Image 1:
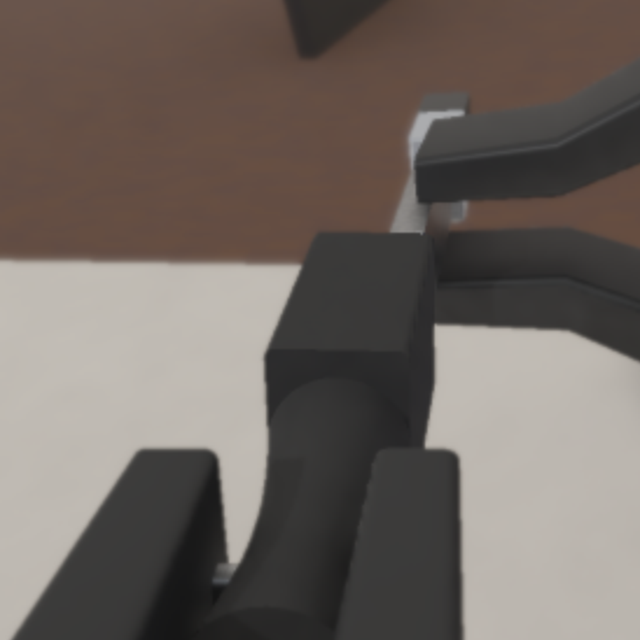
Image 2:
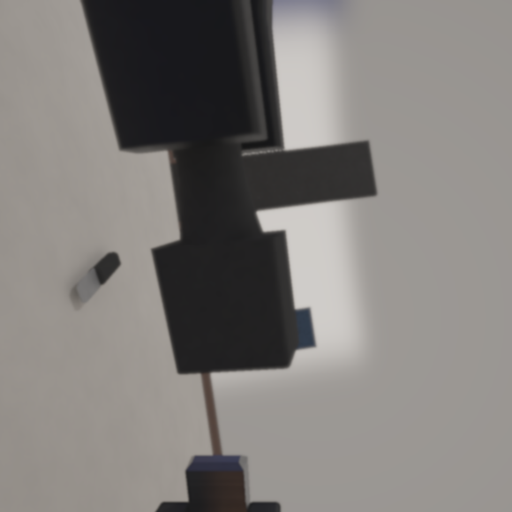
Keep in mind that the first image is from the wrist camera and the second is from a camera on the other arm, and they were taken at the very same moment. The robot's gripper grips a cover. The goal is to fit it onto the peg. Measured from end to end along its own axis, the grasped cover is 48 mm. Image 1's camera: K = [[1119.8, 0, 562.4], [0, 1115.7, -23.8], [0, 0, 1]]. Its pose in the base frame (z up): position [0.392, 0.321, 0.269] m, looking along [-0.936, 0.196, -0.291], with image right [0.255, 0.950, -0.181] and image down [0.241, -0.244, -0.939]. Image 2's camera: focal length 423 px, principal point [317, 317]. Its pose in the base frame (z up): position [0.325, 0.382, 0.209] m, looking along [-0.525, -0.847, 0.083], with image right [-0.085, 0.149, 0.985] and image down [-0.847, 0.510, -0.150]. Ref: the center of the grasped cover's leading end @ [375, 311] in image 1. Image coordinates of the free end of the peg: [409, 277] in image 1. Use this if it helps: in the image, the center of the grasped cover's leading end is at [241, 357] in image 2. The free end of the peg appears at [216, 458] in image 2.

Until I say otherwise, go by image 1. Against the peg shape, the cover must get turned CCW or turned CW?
CCW
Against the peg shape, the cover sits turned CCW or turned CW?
CW
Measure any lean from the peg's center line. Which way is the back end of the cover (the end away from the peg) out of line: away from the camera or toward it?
Away from the camera
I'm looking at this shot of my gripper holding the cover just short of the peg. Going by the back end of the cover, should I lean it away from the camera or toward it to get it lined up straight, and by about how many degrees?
Toward the camera, 5.5°
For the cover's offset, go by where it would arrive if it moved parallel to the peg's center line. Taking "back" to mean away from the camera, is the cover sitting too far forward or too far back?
too far forward
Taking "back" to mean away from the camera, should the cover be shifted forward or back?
back
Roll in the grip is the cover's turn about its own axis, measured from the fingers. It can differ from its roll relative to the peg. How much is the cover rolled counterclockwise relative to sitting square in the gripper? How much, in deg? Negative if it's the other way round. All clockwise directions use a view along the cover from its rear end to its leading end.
-1.2
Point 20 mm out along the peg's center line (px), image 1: [387, 354]
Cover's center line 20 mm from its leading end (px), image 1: [343, 429]
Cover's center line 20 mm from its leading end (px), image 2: [224, 251]
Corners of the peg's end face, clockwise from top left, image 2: [194, 454], [240, 454], [238, 462], [191, 462]
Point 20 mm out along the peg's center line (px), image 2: [208, 367]
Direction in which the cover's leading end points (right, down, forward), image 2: [0.10, 0.95, 0.29]
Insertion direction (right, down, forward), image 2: [0.00, 0.95, 0.30]
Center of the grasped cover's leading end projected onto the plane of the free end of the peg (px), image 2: [247, 456]
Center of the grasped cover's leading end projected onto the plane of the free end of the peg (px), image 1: [401, 234]
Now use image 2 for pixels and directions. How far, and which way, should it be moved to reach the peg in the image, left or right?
6.1 mm left
